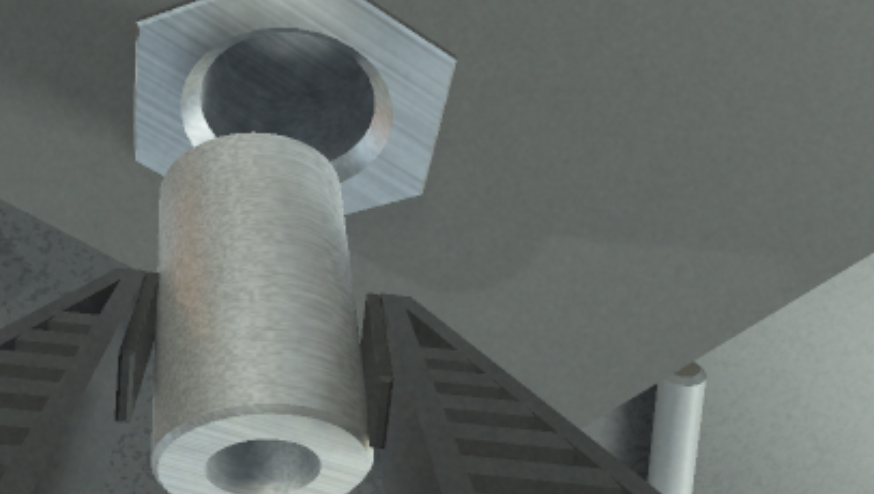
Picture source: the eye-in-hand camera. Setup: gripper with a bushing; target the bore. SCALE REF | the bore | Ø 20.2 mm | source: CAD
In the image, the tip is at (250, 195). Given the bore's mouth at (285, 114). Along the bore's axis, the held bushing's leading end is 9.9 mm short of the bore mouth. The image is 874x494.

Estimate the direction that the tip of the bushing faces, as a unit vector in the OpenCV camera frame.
[-0.03, -0.68, 0.73]
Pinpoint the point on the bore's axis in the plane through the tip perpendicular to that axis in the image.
(280, 173)
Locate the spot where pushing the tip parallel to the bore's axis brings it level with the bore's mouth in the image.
(257, 136)
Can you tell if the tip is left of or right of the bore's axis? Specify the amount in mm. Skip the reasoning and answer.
Left, 3.0 mm
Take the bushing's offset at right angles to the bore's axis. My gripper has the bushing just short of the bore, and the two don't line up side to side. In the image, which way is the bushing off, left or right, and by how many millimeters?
Left, 3.0 mm
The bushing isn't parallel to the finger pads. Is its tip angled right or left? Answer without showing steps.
Left
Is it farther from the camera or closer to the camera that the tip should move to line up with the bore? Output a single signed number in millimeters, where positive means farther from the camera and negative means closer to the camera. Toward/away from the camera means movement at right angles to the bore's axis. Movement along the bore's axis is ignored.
-3.7
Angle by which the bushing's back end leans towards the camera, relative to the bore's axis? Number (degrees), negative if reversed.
-5
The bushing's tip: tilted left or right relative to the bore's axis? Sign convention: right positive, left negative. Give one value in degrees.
-7
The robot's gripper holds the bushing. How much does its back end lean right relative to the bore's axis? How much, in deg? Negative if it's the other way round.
7
